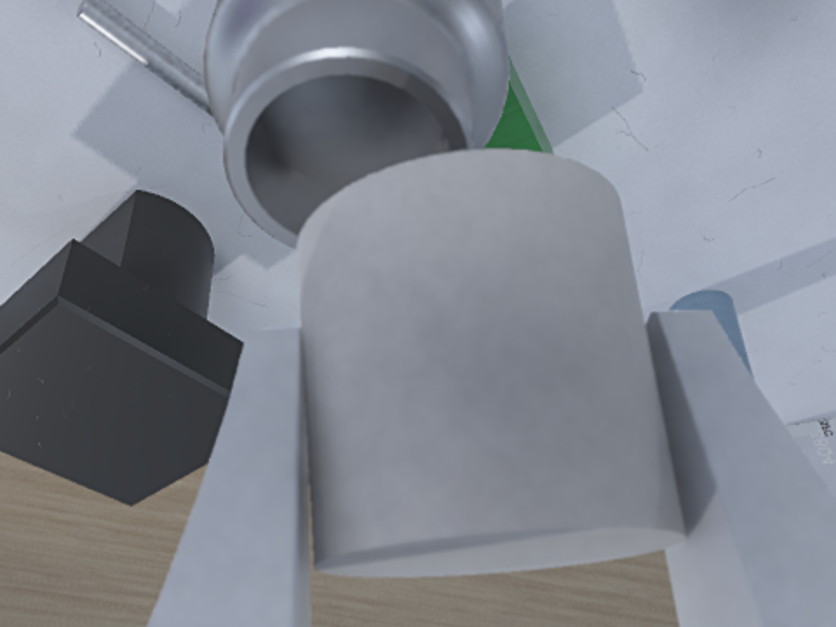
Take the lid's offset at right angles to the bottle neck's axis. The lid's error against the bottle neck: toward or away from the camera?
Away
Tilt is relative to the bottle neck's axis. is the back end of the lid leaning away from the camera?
yes
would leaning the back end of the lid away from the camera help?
no
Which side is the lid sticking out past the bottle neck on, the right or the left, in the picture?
right
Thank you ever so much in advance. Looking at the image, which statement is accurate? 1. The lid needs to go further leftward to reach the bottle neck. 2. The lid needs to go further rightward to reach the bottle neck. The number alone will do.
1
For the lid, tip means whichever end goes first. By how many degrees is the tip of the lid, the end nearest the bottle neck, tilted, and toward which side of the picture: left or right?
6° to the left
